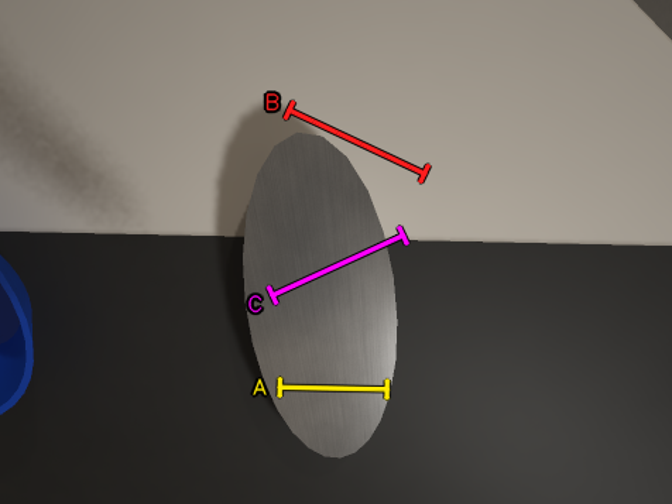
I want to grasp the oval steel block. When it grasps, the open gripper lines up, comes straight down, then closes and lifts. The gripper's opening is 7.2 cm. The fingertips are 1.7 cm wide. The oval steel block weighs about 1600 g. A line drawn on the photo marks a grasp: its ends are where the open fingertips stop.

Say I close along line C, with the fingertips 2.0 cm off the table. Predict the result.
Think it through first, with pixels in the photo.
Open fingertips: (272, 295) and (403, 235)
Way in: clear.
Between the pads: nothing. They close 0.4 cm short of it.
Answer: The fingers miss it, and close on air.
